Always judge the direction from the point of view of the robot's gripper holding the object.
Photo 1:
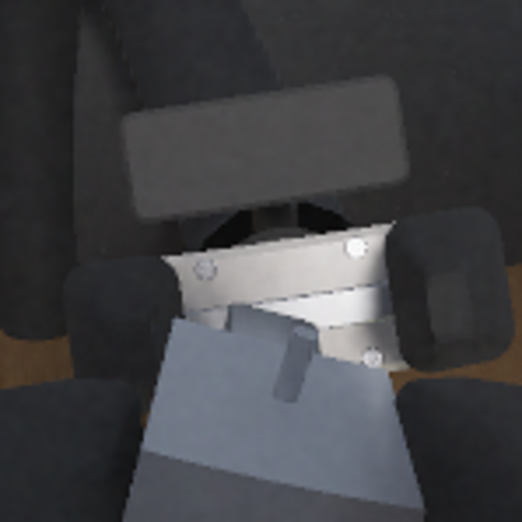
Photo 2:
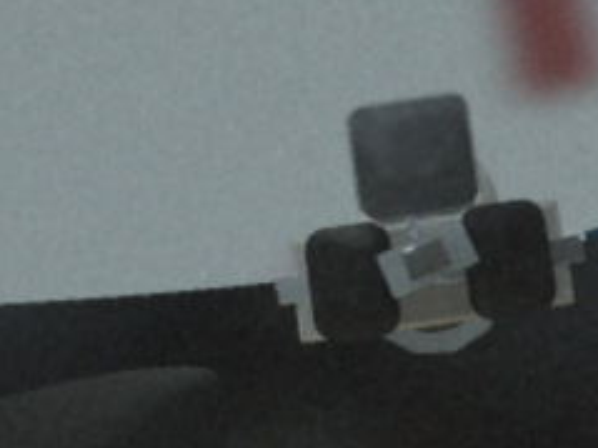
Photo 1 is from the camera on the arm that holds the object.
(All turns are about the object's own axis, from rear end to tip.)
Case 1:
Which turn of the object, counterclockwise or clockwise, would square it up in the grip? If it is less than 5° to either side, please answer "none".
counterclockwise
